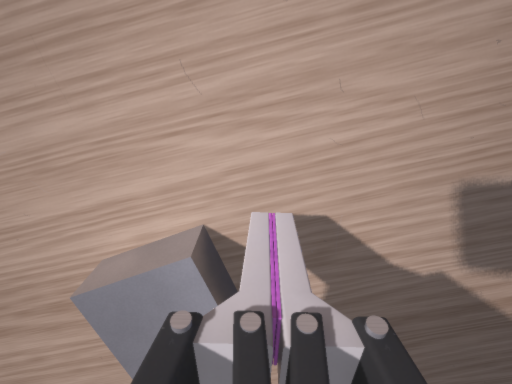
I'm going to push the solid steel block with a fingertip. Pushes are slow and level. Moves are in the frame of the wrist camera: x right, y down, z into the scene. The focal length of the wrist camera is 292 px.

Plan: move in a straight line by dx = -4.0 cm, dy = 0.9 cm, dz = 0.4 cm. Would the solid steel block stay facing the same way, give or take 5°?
No

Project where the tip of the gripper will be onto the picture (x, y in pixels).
(164, 256)

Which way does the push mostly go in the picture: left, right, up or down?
left

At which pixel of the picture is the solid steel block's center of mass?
(168, 302)
